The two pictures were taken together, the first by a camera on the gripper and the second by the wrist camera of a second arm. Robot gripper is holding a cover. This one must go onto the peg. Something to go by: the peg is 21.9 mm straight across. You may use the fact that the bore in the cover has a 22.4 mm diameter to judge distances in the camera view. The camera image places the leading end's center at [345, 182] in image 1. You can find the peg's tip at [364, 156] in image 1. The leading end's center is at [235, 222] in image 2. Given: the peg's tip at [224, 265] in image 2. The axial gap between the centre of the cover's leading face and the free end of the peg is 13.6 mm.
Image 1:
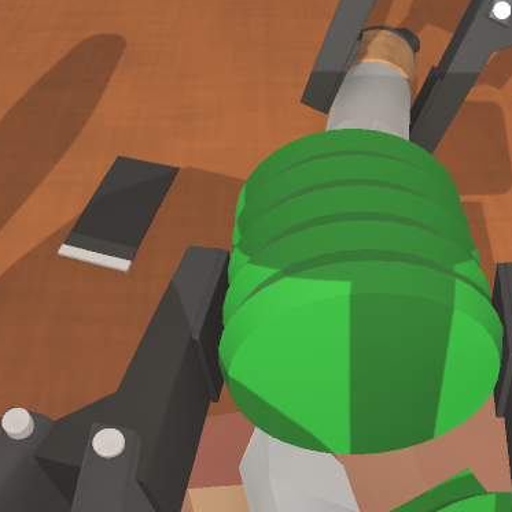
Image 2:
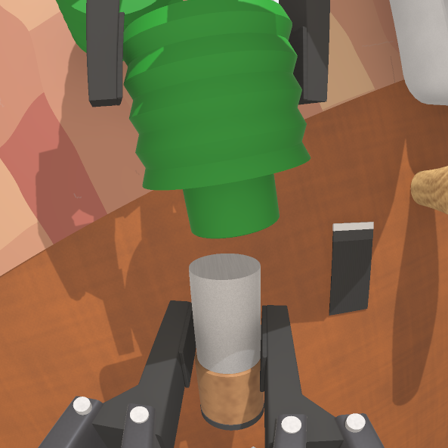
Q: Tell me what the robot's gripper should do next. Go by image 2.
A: Swing the cover's rear end 8° right and 2° away from the camera, pivoting on its leading end. Shift the cover 3.6 mm left and 0.5 mm away from the camera. Then guide it straight on.
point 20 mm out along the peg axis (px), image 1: [357, 205]
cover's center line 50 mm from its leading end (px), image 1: [361, 350]
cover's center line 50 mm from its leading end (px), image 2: [207, 49]
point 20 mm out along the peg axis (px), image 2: [222, 200]
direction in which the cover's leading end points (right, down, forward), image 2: [0.14, 0.94, 0.31]
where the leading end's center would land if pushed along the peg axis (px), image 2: [236, 265]
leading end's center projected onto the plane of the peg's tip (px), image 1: [351, 150]
